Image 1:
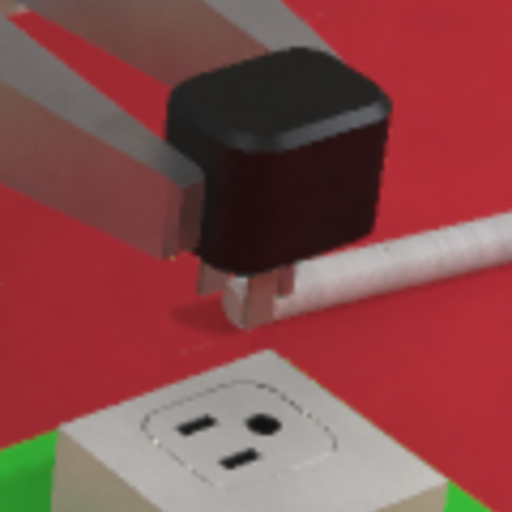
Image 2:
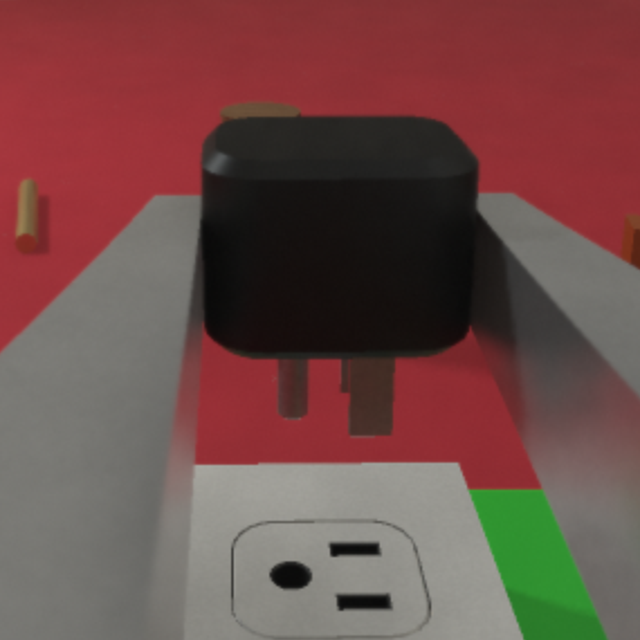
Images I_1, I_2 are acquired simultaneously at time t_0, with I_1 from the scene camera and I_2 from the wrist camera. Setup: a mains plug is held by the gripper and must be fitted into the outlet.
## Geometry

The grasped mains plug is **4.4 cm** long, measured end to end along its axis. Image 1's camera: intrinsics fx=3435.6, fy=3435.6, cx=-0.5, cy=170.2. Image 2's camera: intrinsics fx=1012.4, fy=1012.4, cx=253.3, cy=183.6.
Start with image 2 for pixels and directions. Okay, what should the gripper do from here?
It's lined up and straight, so guide it straight in.
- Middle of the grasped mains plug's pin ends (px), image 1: [255, 301]
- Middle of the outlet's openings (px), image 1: [239, 433]
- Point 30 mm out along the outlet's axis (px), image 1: [255, 297]
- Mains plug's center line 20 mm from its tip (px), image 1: [267, 206]
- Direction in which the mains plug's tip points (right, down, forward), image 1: [-0.07, 0.86, 0.50]
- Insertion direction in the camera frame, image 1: [-0.06, 0.86, 0.50]
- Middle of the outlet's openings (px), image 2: [327, 574]
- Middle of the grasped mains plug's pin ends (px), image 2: [331, 413]
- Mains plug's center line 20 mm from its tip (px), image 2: [333, 291]
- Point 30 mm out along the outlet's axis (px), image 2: [331, 409]
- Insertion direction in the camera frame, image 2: [0.00, 0.95, 0.30]
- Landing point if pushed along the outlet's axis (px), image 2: [327, 574]
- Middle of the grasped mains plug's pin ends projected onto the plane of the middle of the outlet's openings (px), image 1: [239, 434]
